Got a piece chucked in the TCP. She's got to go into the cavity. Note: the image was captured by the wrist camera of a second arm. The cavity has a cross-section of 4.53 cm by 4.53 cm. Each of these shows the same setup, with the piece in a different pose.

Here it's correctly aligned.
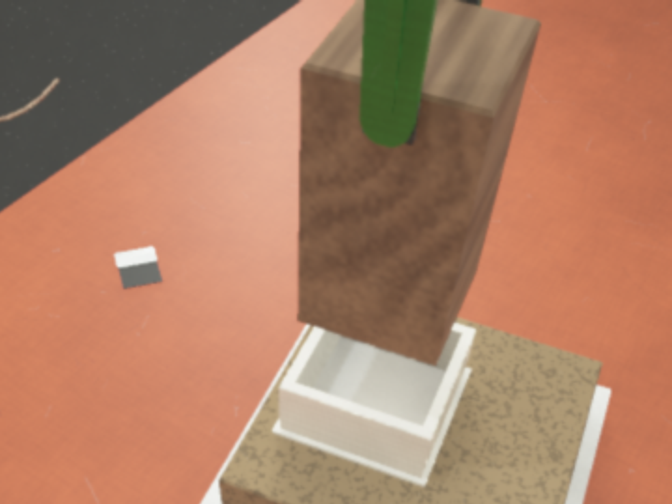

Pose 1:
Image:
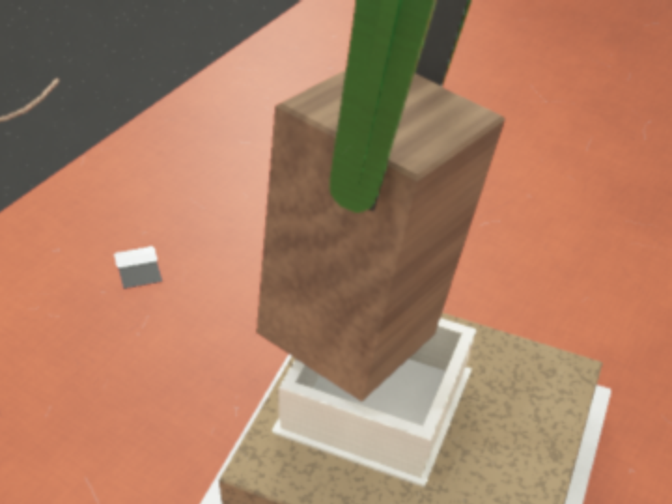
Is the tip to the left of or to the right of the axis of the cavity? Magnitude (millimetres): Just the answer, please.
left, 12.4 mm
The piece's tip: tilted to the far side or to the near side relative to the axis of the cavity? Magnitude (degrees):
near side, 4°

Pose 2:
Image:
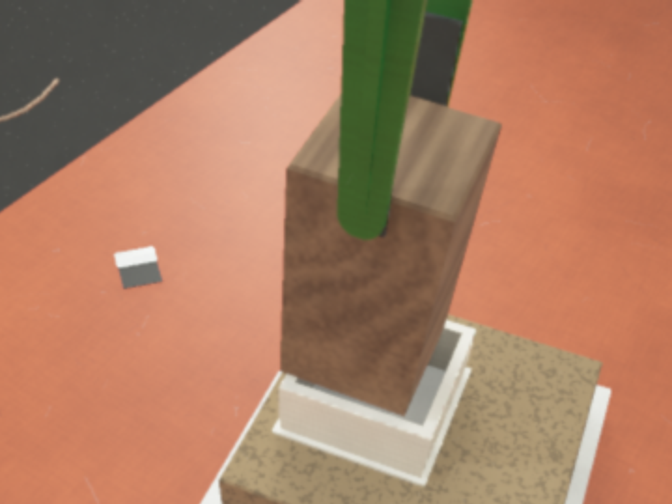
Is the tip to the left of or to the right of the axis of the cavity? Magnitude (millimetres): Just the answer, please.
left, 6.0 mm
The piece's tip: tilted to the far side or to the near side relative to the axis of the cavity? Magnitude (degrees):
far side, 1°

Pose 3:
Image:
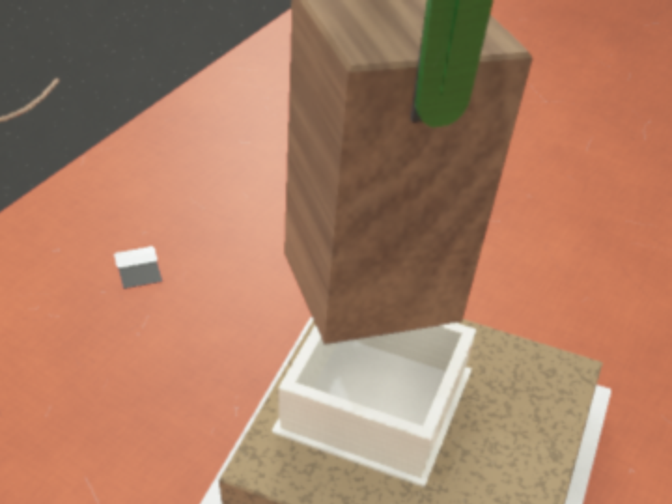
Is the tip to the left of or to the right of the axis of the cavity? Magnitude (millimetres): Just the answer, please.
left, 6.5 mm
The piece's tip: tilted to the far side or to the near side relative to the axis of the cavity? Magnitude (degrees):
near side, 4°

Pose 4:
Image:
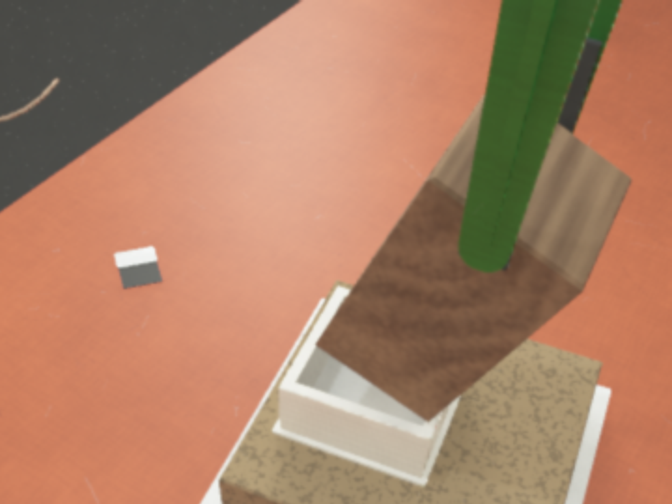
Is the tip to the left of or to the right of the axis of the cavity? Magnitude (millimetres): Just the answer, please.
right, 4.8 mm
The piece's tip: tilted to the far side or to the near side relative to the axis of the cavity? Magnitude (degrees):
far side, 10°

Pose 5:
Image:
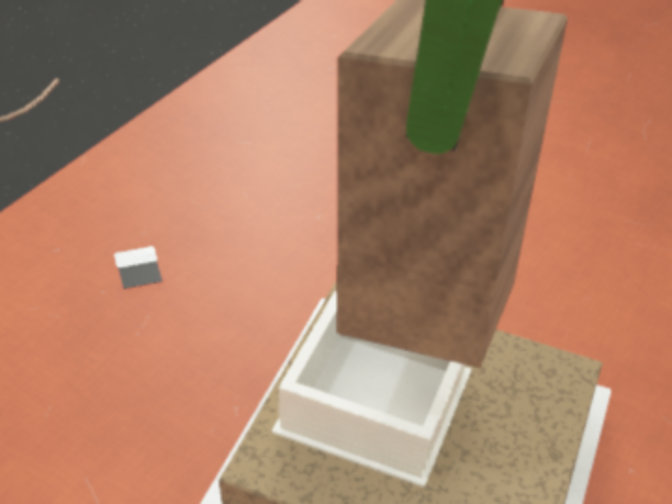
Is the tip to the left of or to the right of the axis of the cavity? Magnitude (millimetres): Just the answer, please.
right, 12.5 mm
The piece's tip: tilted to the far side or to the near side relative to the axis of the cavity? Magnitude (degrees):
near side, 8°

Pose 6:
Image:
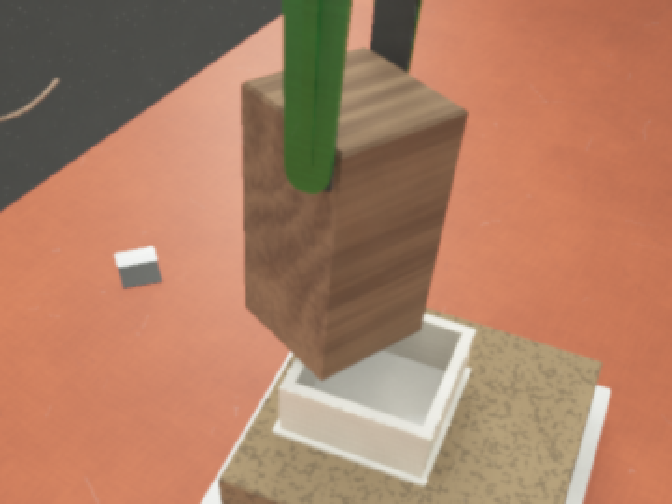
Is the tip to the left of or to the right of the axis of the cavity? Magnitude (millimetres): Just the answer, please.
left, 18.2 mm
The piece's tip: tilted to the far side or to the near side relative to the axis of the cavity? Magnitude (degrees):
near side, 4°

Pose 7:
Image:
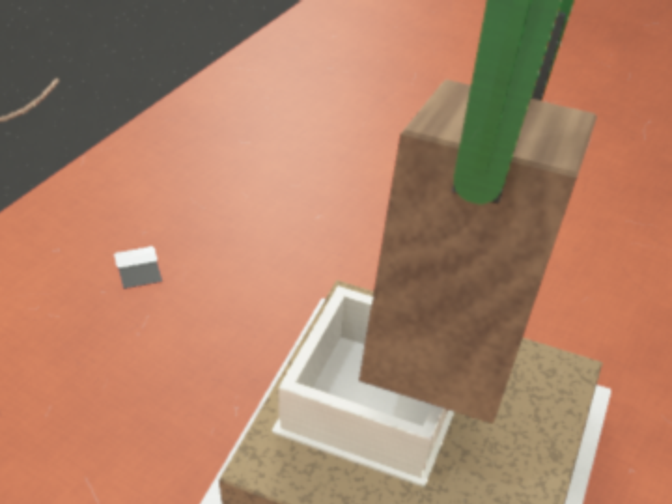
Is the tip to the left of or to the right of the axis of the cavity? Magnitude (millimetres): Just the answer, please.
right, 20.6 mm
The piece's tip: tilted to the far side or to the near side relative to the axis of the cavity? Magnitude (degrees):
near side, 11°
